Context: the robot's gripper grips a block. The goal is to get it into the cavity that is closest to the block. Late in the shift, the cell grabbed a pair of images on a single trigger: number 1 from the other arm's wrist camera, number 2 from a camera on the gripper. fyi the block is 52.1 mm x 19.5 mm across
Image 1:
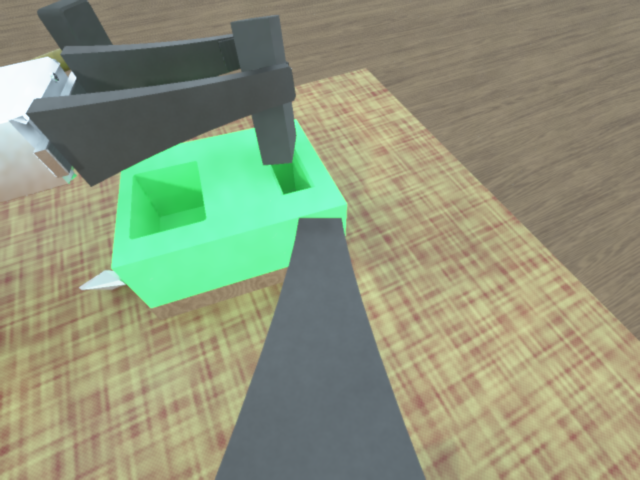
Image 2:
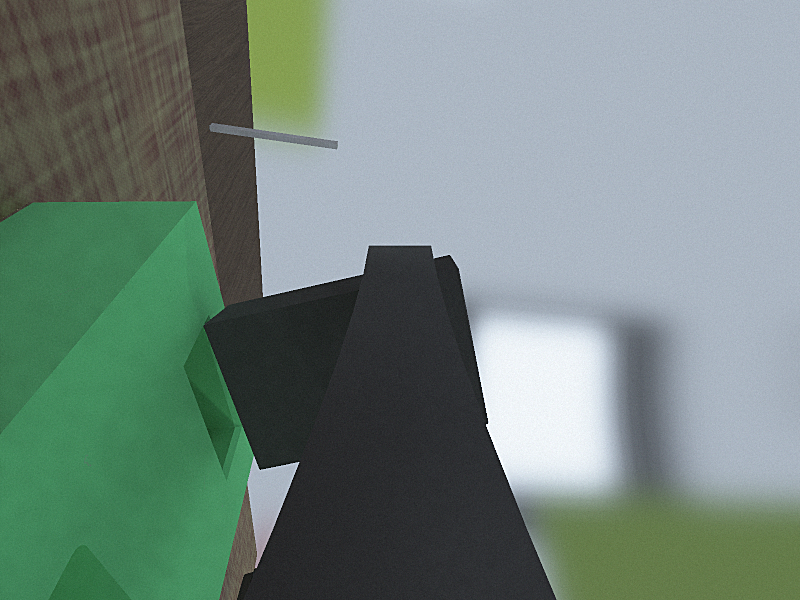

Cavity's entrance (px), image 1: (287, 167)
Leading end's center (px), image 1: (281, 149)
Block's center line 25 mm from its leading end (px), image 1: (274, 113)
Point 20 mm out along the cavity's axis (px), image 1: (283, 142)
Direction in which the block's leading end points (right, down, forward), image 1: [0.10, 0.78, 0.61]
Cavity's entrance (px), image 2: (218, 401)
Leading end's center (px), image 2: (243, 386)
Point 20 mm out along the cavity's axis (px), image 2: (277, 399)
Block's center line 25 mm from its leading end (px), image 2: (315, 371)
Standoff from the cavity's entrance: 10.0 mm
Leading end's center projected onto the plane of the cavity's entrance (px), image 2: (212, 387)
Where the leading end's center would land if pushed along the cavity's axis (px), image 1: (283, 161)
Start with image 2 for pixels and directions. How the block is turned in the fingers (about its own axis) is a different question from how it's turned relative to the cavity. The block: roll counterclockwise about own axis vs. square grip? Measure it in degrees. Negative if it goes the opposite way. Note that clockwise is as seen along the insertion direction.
-19
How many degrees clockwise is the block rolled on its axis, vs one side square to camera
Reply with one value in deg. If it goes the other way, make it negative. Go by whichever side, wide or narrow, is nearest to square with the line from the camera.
-24
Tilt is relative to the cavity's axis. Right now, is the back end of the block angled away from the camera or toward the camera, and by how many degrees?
Toward the camera, 10 degrees
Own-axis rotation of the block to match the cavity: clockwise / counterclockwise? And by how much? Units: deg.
19° counterclockwise
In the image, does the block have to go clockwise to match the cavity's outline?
No.
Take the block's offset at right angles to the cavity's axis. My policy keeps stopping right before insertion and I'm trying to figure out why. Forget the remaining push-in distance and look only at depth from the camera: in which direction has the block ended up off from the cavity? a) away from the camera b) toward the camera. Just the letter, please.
b
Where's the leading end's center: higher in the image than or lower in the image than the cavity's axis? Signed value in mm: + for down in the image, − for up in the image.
-4.7
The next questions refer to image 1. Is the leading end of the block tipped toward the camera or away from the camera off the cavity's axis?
Toward
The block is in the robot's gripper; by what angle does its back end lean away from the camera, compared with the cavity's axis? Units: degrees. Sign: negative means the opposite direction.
+13
